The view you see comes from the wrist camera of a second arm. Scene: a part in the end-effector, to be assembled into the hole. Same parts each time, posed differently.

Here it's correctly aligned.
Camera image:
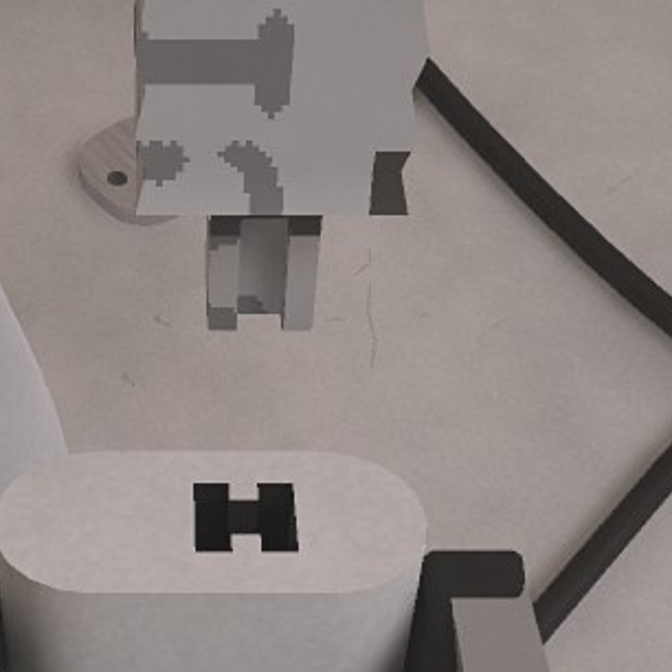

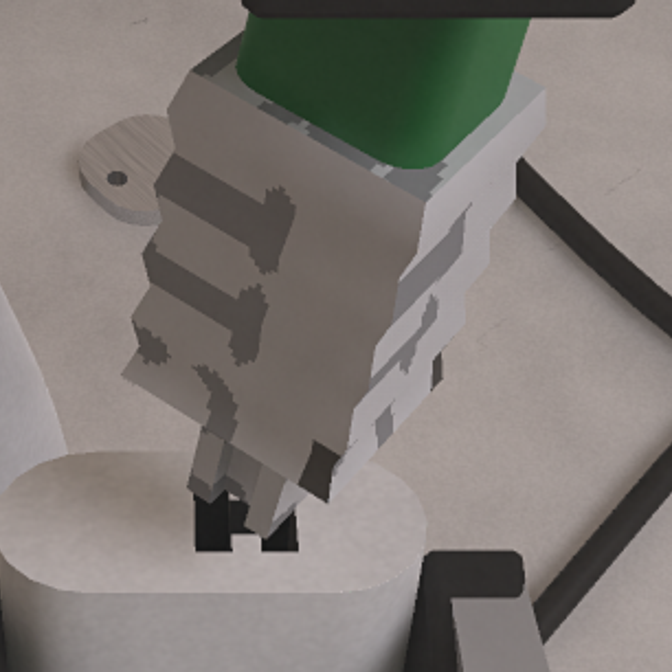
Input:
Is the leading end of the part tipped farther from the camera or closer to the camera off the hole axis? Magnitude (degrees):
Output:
farther, 6.6 degrees
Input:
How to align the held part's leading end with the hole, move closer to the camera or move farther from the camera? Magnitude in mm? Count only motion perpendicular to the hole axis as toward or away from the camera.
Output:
farther, 4.3 mm
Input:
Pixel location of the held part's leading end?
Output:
(252, 488)
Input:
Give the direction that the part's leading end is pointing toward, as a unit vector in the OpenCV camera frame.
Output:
[-0.14, 0.57, 0.81]
